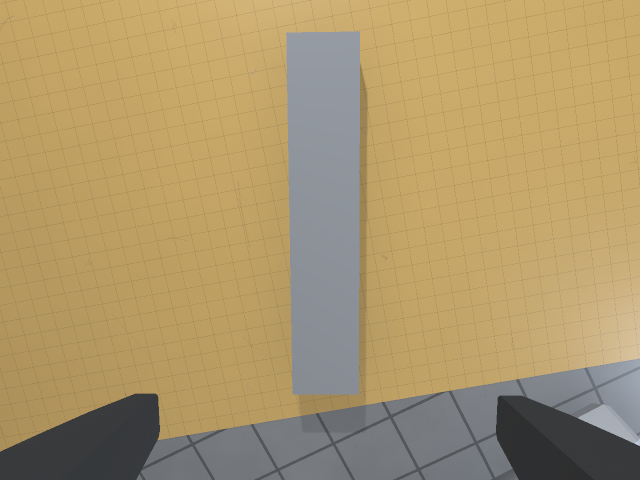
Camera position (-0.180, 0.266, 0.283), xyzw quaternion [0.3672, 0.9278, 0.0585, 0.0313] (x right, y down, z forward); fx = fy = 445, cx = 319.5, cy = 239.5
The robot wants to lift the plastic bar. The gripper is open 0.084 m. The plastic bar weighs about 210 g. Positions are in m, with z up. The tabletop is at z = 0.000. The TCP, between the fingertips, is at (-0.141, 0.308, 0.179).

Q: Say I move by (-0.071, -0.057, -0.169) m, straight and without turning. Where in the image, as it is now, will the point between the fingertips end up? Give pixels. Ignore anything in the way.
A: (347, 125)

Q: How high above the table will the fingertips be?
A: 0.009 m

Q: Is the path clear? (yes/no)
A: yes
